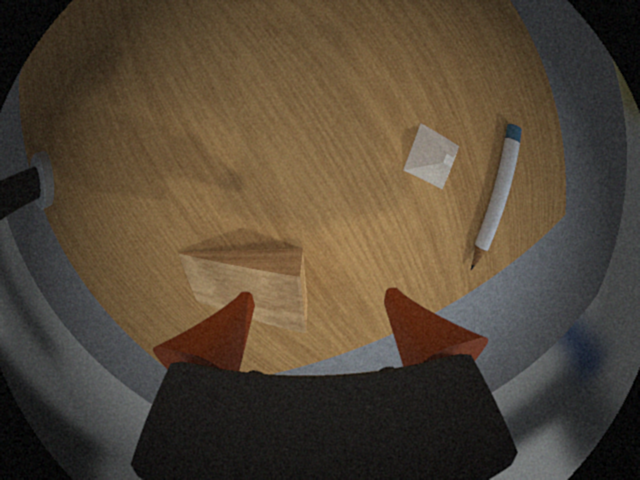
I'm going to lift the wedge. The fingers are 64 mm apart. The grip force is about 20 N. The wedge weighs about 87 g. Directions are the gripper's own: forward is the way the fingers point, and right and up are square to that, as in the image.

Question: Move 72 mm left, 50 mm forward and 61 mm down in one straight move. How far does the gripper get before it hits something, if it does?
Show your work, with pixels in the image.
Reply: Path of the gripper's tip: [319, 299] to [236, 313]
Height above the table: 77 mm to 27 mm
After 84 mm, a finger hits the wedge at [292, 310].
Answer: About 84 mm

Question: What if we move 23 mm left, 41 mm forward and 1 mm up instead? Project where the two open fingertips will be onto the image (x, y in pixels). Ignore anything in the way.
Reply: [235, 256] and [332, 254]

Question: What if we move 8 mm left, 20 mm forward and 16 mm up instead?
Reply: [242, 252] and [363, 249]
